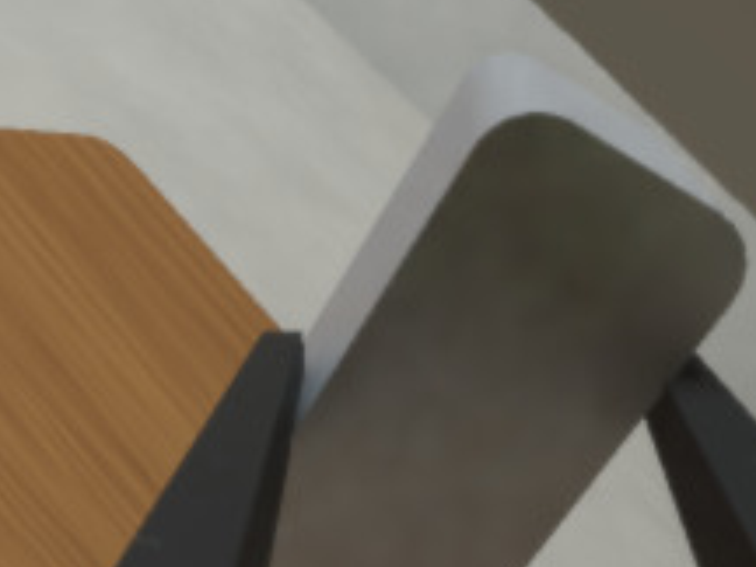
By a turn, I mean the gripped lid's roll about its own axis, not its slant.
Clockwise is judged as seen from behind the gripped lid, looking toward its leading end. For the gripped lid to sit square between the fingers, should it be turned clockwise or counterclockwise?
counterclockwise
